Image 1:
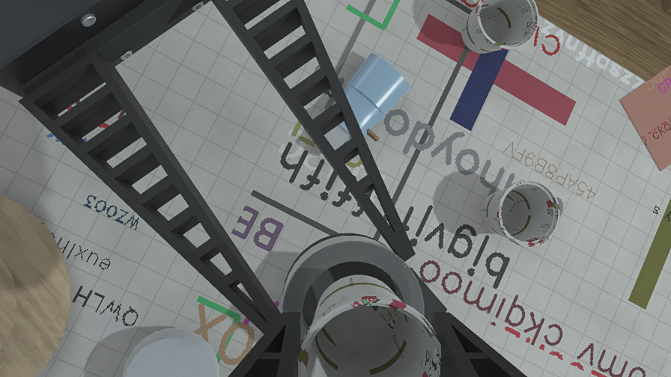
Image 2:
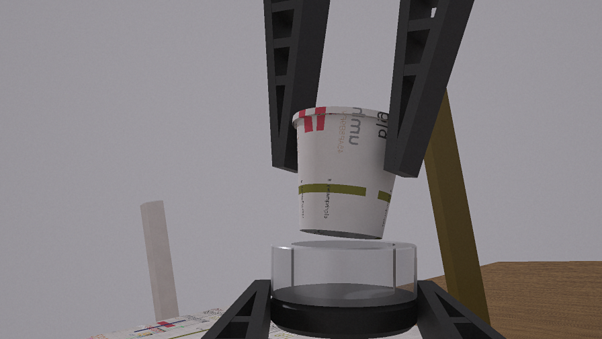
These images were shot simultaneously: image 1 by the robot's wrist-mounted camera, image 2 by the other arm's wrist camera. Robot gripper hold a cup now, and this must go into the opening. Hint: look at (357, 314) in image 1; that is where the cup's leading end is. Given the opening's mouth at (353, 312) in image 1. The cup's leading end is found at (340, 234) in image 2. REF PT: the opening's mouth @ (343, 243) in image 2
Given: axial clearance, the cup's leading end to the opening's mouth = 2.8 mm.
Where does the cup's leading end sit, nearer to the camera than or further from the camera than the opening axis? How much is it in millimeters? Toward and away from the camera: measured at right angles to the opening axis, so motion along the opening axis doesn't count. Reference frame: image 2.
Further, 0.5 mm

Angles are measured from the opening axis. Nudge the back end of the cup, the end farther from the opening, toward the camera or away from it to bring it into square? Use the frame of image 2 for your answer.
Toward the camera

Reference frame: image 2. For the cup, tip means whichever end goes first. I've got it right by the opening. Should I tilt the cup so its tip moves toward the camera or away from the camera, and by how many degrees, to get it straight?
Tip away from the camera, 7°

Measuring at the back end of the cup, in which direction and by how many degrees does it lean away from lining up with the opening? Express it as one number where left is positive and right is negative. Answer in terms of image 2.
-5°

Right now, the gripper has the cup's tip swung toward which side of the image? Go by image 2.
Left
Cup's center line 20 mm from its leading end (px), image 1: (364, 342)
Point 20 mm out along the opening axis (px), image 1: (361, 329)
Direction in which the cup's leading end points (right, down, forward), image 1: [-0.06, -0.20, 0.98]
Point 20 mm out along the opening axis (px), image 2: (342, 178)
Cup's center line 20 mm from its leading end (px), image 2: (346, 170)
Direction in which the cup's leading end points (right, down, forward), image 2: [-0.11, 0.98, -0.18]
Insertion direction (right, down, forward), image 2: [0.00, 1.00, -0.06]
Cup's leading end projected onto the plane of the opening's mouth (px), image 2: (340, 243)
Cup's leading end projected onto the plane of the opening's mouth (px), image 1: (356, 312)
